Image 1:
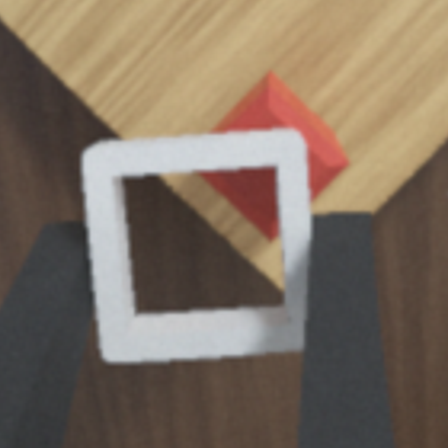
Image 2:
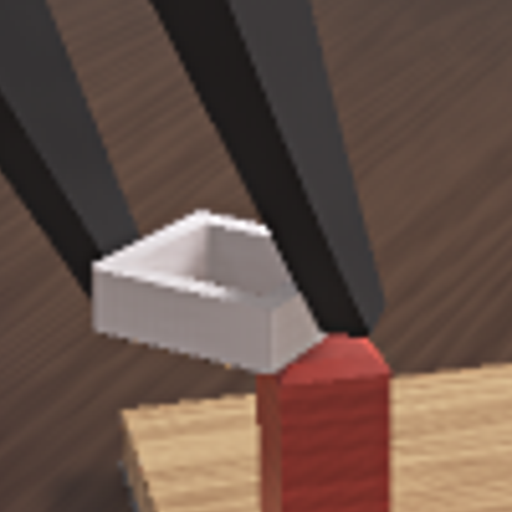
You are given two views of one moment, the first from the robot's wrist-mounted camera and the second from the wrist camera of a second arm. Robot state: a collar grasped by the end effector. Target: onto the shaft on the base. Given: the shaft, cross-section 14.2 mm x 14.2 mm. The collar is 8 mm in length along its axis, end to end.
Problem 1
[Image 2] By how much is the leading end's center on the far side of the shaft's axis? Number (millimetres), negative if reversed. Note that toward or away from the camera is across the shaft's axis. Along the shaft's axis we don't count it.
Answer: -2
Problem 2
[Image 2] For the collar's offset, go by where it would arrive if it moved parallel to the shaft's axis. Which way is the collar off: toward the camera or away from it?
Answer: Toward the camera, 2 mm.
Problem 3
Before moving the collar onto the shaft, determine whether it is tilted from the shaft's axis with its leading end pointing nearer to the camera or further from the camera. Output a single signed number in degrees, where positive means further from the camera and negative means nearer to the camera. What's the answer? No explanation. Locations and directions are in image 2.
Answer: -1
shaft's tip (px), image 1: (270, 167)
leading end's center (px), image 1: (203, 237)
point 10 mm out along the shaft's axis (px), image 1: (269, 181)
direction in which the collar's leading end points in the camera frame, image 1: [-0.06, -0.01, 1.00]
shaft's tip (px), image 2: (321, 342)
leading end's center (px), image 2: (231, 320)
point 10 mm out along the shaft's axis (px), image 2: (320, 268)
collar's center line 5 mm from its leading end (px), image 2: (232, 282)
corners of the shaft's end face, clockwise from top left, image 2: (273, 331), (350, 323), (371, 353), (291, 363)
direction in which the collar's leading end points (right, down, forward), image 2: [-0.06, 0.92, 0.39]
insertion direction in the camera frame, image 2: [-0.01, 0.91, 0.41]
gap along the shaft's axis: 4 mm
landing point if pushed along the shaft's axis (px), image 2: (232, 351)
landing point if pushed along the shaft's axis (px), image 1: (205, 230)
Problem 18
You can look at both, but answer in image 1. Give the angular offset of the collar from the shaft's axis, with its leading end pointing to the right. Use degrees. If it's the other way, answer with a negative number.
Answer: -2
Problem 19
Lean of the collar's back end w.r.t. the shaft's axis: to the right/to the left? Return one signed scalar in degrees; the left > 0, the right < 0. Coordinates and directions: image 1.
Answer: -2
